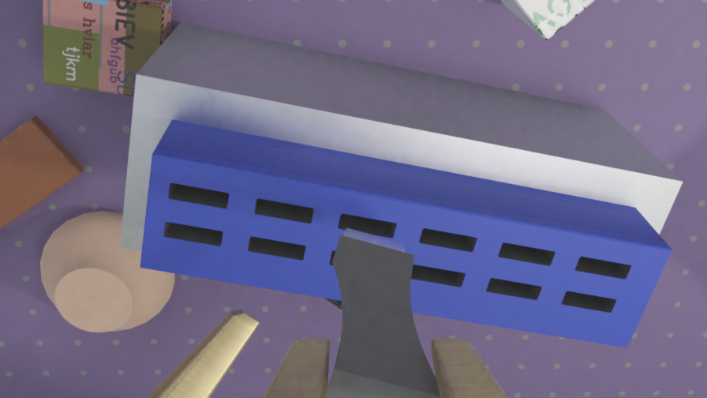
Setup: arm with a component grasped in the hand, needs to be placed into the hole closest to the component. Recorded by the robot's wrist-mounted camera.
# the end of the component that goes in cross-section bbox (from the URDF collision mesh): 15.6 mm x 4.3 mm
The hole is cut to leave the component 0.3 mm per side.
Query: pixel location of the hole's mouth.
(367, 225)

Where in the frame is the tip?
(372, 242)

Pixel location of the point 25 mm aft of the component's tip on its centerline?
(374, 281)

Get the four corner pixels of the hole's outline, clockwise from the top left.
(341, 213), (397, 223), (393, 238), (337, 228)

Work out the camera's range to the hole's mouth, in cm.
20.6 cm

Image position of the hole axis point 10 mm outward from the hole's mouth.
(369, 243)

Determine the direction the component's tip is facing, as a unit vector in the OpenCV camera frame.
[0.00, -0.30, 0.95]

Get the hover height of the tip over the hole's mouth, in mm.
14

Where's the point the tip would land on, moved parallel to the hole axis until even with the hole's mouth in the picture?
(369, 218)

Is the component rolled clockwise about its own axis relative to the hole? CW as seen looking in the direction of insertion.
Yes

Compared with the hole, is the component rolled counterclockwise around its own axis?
No

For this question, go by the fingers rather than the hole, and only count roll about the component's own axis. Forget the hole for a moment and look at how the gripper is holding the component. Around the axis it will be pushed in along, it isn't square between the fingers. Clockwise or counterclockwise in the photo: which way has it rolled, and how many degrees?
clockwise, 16 degrees

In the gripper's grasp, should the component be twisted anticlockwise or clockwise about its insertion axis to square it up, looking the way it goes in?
Anticlockwise

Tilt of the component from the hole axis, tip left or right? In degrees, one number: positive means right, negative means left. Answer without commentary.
+1

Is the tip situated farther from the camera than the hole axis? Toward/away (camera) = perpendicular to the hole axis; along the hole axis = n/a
No

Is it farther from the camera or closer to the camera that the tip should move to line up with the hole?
Farther

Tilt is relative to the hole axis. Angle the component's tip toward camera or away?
toward

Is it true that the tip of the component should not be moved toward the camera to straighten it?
No

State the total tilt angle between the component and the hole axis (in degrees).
8
